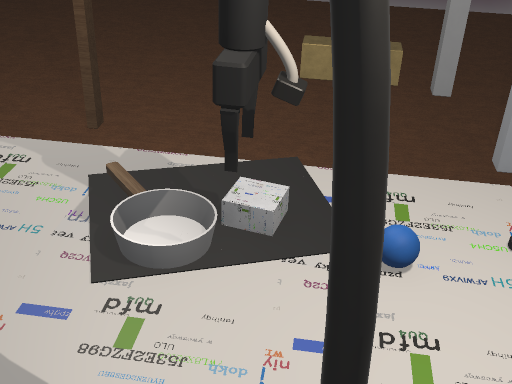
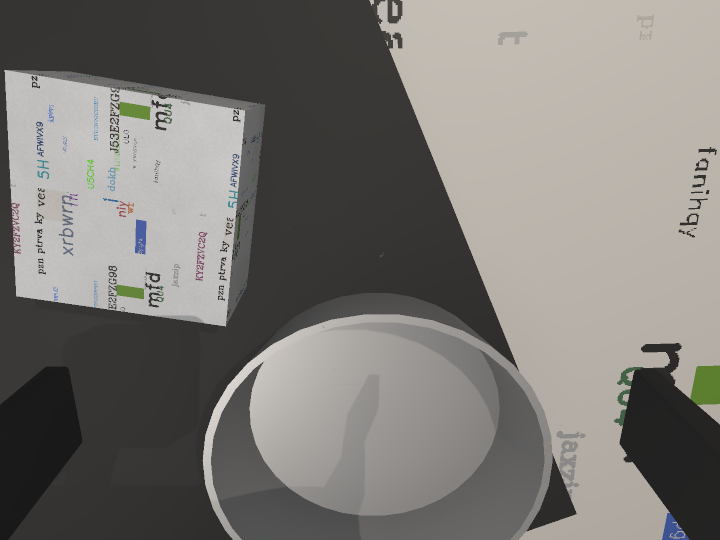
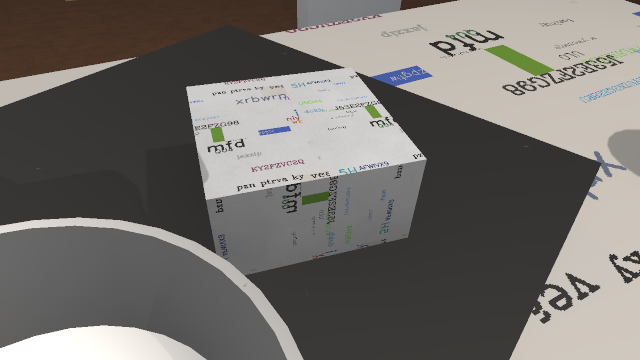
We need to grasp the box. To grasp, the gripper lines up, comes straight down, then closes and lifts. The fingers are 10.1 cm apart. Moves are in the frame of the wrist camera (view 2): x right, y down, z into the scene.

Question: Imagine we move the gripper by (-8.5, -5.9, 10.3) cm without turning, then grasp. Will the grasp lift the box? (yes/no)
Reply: yes
